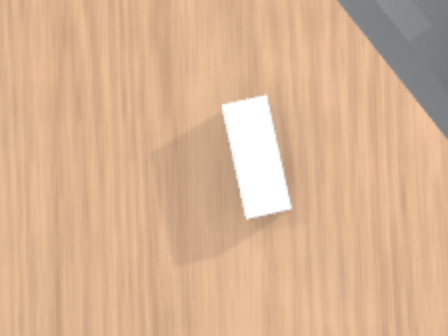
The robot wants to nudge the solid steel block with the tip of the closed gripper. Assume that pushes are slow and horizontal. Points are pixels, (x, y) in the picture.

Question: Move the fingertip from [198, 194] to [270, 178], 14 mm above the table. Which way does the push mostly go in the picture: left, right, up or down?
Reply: right

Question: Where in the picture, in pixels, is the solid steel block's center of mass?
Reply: [257, 157]

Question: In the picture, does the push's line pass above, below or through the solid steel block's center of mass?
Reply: Below it

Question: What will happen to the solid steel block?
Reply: It slides, and turns counterclockwise by about 35° (seen from above).
